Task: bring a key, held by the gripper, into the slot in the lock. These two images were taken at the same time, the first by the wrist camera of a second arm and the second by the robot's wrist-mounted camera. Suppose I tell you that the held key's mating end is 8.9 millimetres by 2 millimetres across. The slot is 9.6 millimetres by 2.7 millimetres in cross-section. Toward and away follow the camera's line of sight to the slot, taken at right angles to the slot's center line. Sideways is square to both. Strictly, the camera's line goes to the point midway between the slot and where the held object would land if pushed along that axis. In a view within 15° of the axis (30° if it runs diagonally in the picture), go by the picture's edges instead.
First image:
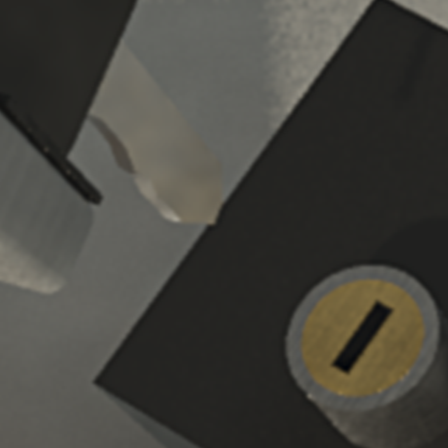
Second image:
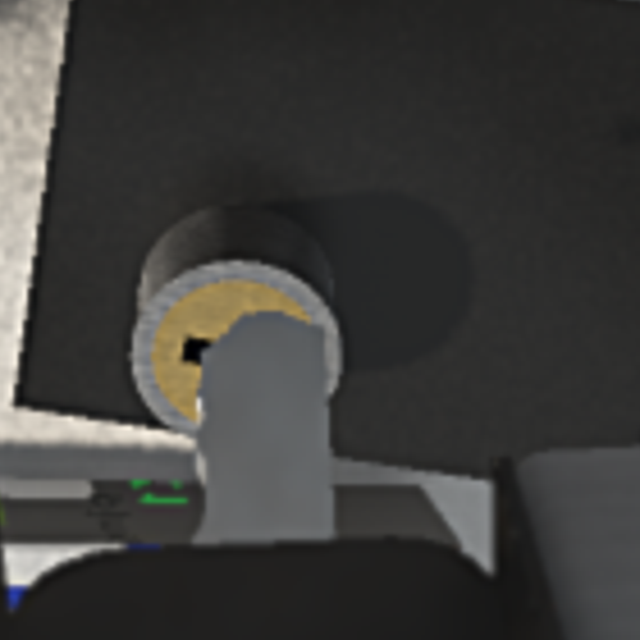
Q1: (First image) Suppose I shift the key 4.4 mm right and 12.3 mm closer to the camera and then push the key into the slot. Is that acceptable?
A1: No. Turn the key 13.7 degrees clockwise, as seen from its rear end. Then make that move, and push it straight in.
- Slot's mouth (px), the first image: (362,337)
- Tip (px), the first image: (209,211)
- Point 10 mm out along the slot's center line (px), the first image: (333,300)
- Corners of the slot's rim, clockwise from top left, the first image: (376,299), (394,309), (348,375), (330,365)
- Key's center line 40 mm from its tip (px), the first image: (39,13)
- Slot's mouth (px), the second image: (236,357)
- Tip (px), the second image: (262,324)
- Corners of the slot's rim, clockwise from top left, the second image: (185,335), (292,352), (287,378), (180,362)
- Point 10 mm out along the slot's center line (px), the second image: (235,413)
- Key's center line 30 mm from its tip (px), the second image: (257,570)
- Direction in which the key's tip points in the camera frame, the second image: [0.01, -0.39, 0.92]
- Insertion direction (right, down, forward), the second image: [-0.01, -0.37, 0.93]
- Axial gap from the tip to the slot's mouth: 19.6 mm
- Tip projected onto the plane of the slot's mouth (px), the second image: (260,222)
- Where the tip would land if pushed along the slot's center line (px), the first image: (275,290)
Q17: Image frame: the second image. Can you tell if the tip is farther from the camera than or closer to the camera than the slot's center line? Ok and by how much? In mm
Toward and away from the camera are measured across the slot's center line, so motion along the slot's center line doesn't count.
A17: Closer, 12.9 mm
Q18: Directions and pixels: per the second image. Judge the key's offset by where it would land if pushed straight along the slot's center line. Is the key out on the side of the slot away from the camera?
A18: No
